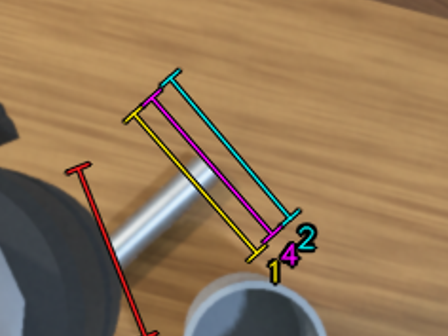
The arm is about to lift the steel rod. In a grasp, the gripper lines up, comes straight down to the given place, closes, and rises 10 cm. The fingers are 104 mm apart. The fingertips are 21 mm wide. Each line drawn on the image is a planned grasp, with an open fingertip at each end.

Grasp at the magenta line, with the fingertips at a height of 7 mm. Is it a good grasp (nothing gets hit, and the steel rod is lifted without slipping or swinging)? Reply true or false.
true
